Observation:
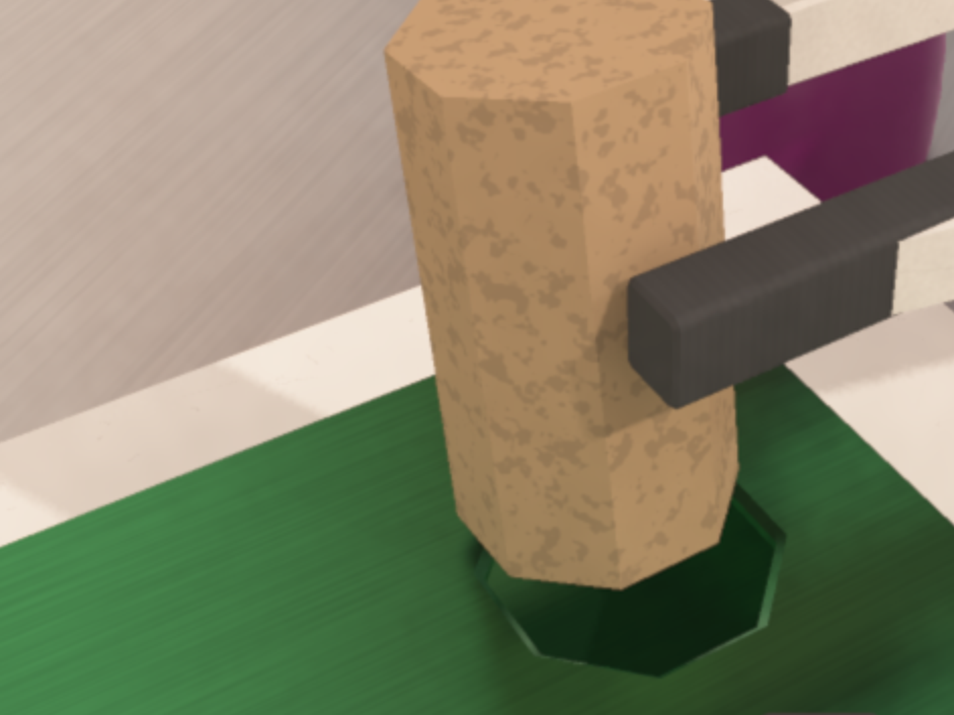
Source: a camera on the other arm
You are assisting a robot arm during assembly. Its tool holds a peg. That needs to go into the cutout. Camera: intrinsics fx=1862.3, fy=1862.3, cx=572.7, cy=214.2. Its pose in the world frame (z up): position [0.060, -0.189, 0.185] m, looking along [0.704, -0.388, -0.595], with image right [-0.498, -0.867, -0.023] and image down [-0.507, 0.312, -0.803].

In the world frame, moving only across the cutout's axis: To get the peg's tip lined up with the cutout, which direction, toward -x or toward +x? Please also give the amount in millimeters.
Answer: 6.1 mm -x
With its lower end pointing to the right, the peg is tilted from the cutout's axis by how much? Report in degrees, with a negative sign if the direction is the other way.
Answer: 4
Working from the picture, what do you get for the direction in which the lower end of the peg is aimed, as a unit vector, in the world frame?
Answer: [-0.11, -0.02, -0.99]
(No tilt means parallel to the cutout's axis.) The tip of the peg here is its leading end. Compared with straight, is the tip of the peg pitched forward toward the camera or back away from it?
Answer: The tip is pitched forward toward the camera.
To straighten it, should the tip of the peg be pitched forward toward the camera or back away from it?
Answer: The tip should be pitched back away from the camera.
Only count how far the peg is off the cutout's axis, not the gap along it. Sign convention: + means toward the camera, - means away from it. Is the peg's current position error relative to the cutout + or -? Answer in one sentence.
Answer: The error is -.
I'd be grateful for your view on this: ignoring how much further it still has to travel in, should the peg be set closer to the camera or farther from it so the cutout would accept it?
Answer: closer
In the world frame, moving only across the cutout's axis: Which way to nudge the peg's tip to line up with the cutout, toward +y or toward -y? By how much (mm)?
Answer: 0.3 mm -y
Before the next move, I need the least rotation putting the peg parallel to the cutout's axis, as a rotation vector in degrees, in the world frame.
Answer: [1, -6, 0]
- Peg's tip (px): (598, 492)
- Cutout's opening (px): (631, 554)
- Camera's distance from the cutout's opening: 19.7 cm
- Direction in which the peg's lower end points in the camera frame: [0.09, 0.85, 0.52]
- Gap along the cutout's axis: 4.0 mm
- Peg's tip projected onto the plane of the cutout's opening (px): (599, 519)
